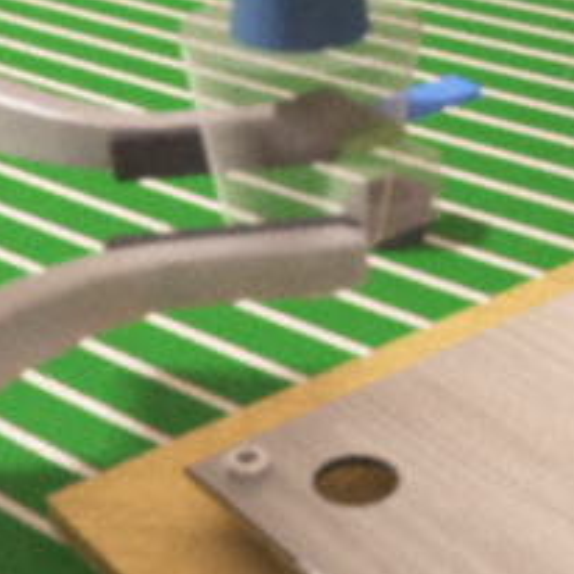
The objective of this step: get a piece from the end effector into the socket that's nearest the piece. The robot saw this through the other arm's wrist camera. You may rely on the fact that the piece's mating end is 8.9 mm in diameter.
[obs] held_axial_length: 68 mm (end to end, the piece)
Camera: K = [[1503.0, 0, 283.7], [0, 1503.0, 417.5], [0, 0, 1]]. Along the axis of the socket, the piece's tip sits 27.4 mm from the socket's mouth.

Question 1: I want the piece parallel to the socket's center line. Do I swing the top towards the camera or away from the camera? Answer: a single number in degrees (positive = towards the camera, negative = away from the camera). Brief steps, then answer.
If it were straight, the piece would be seen about 61° from end-on
It's seen about 60° from end-on
Its top leans 61 - 60 = 1° towards the camera, so its tip points away from the camera
Answer: -1

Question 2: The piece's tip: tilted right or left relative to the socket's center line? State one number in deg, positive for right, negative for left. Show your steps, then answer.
Tip at (306, 280)
20 mm back along its center line: (301, 96)
If it were straight, that would be at (293, 95)
The difference has a component of 7.5 px right
At about 10.53 px/mm, that's 7.5 / 10.53 = 0.7 mm
Its top leans asin(0.7 / 20) = 2° that way, so its tip points left
Answer: -2

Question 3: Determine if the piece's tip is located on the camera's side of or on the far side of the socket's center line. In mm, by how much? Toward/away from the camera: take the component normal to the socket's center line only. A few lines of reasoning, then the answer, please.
Tip at (306, 280), socket at (356, 479)
Gap along the axis ≈ 27.4 mm
Pushed straight in, it lands at (320, 493)
Its miss has a component of 11.3 px towards the camera
Scale that way ≈ 5.3 px/mm
Offset = 11.3 / 5.3 = 2.1 mm
Answer: camera's side, 2.1 mm
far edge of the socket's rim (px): (354, 454)
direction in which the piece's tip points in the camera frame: [0.03, 0.82, 0.57]
